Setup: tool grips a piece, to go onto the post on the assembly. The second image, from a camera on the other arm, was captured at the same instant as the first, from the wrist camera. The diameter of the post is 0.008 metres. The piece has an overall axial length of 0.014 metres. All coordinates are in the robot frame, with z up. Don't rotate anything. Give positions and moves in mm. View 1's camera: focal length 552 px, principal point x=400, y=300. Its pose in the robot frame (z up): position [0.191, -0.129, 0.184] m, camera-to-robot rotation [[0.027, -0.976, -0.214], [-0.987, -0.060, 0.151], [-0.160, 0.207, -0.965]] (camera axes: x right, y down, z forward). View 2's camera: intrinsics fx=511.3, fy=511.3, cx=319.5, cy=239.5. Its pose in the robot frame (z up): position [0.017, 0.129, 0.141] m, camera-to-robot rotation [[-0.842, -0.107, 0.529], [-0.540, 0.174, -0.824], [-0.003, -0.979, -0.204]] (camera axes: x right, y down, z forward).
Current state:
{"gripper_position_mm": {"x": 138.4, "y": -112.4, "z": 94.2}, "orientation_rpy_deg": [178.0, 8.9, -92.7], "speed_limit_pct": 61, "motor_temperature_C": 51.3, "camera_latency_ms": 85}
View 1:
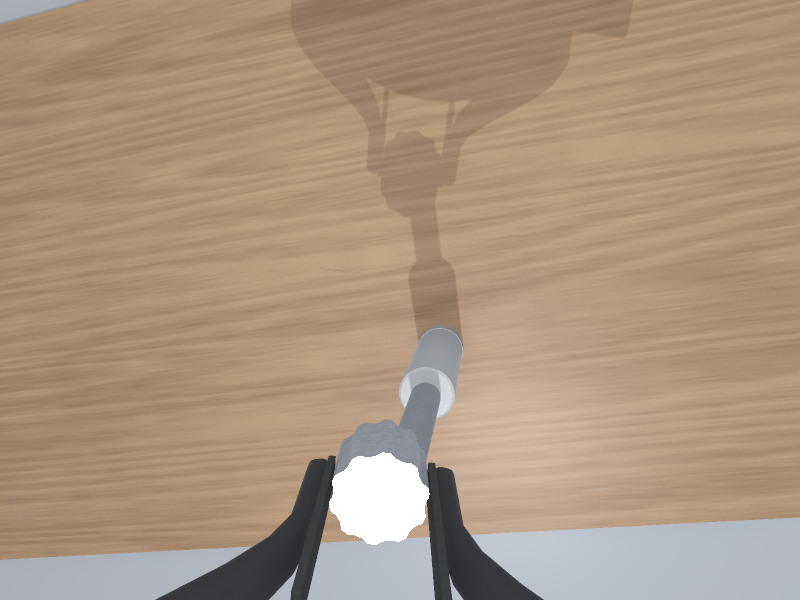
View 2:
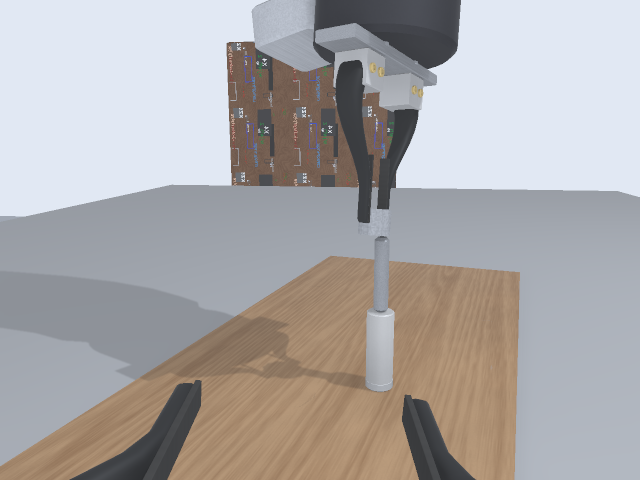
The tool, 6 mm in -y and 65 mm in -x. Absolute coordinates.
{"x": 73.4, "y": -118.4, "z": 94.2}
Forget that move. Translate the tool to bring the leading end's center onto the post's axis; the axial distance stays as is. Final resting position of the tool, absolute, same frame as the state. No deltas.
{"x": 135.2, "y": -116.2, "z": 94.2}
